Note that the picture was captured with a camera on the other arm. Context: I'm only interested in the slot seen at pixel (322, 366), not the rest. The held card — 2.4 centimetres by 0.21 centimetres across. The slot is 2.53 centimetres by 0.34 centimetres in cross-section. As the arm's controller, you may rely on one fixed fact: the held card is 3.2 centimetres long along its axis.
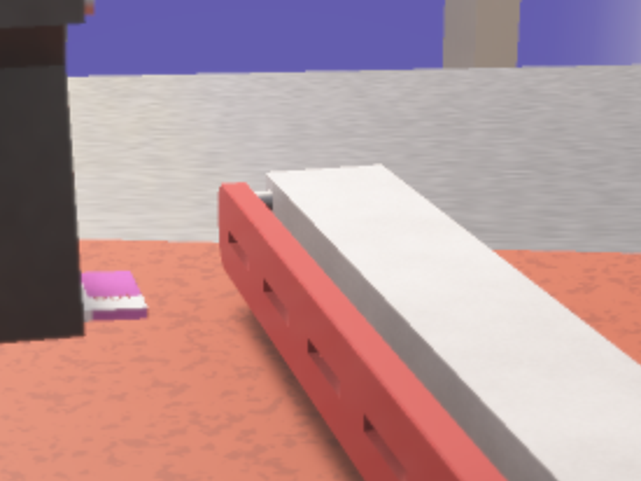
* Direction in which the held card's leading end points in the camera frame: [0.98, -0.07, 0.19]
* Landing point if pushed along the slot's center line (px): [322, 278]
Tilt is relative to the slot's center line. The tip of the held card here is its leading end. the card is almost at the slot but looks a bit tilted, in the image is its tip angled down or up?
its tip is angled down.
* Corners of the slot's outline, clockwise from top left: [307, 336], [339, 380], [339, 397], [307, 352]
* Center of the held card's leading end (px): [139, 293]
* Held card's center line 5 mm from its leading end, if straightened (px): [111, 296]
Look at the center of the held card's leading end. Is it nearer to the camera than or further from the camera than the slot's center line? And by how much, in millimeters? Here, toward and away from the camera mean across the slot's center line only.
Nearer, 5.6 mm
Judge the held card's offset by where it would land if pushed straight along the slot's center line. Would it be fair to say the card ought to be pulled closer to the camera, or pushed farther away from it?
pushed
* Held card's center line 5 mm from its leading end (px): [111, 295]
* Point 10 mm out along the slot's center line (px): [272, 371]
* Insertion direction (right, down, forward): [0.98, -0.11, 0.18]
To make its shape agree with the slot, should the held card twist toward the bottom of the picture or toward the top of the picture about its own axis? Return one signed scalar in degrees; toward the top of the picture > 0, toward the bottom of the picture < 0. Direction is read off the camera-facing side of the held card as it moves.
-1
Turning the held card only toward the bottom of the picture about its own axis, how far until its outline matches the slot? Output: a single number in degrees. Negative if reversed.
+1
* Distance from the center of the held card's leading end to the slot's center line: 17.3 mm
